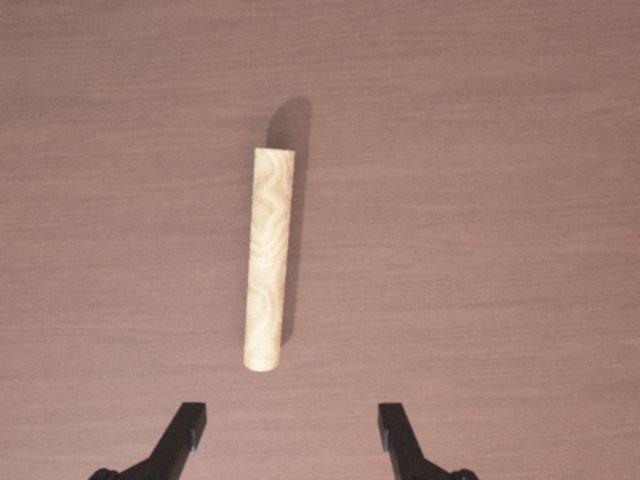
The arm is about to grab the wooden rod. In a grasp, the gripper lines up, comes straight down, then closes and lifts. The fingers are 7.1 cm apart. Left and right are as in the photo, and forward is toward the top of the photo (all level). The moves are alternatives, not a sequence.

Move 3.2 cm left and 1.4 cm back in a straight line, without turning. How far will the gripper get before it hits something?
All the way

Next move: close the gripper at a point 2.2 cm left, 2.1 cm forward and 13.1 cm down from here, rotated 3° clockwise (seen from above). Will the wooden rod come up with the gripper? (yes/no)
no

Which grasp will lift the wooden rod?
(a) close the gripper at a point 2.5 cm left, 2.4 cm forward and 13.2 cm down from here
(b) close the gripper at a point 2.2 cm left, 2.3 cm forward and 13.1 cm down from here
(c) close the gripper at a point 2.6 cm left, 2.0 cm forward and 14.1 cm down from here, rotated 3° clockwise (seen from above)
(c)

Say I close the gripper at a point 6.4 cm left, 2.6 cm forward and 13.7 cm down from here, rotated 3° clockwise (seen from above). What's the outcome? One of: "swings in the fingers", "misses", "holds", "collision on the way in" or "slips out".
collision on the way in

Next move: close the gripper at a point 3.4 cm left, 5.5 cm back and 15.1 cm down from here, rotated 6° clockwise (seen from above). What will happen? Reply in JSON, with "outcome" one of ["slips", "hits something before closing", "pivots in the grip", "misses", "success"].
{"outcome": "success"}

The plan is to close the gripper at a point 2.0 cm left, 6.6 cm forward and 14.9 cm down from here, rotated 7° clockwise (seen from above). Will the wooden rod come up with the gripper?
Yes.
